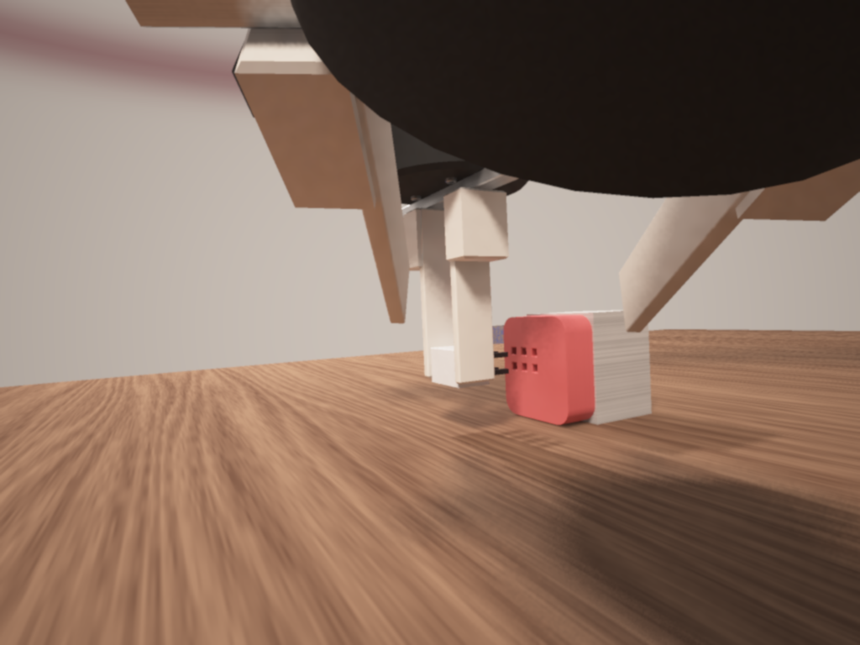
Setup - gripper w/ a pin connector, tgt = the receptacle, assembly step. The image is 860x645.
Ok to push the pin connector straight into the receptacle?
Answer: Yes. It's lined up and straight, so push it straight in.
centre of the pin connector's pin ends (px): (497, 361)
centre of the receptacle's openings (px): (523, 359)
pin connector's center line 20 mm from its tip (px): (462, 365)
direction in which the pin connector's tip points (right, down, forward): [0.89, -0.05, 0.46]
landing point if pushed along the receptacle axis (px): (523, 358)
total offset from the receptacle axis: 0.4 mm
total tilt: 0.6°
